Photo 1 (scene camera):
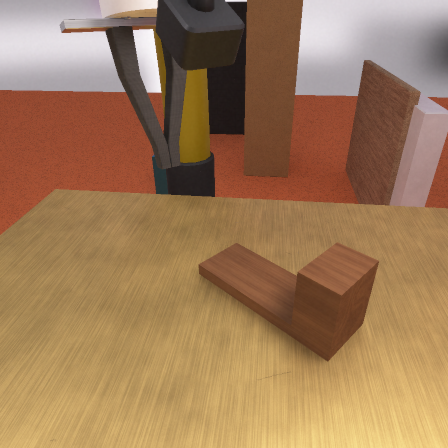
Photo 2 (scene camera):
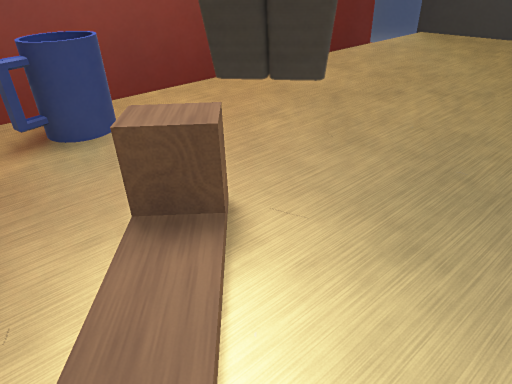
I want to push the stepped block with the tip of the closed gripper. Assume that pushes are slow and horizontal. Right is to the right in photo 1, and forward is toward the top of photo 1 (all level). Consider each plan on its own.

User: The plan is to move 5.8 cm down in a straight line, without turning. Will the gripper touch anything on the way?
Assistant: No.

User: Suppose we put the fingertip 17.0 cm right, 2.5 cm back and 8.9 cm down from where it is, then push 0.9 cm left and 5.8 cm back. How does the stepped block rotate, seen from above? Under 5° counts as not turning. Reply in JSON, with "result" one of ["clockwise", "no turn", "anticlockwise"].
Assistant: {"result": "clockwise"}

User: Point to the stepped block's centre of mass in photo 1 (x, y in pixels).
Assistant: (302, 292)

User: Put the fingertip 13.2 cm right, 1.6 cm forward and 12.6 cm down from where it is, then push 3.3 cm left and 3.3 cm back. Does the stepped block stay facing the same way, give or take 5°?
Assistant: No.

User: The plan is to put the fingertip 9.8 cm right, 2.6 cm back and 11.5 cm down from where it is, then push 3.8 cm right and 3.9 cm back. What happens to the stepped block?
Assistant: It slides along with almost no turn.

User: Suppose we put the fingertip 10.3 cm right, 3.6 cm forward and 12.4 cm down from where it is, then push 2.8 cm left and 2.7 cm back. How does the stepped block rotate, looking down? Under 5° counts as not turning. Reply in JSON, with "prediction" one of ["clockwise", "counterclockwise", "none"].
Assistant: {"prediction": "counterclockwise"}

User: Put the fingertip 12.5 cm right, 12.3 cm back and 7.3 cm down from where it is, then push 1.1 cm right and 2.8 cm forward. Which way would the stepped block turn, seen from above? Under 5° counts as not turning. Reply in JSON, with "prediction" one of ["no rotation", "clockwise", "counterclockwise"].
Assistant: {"prediction": "counterclockwise"}

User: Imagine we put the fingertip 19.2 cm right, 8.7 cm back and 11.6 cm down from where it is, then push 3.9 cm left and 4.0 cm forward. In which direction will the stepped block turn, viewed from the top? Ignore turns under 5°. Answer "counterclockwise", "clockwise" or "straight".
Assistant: counterclockwise

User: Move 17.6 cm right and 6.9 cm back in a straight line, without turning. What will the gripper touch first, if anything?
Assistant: Nothing

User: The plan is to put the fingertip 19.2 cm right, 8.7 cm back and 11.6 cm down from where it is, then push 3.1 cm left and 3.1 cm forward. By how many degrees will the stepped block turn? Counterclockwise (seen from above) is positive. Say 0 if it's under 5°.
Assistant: 6
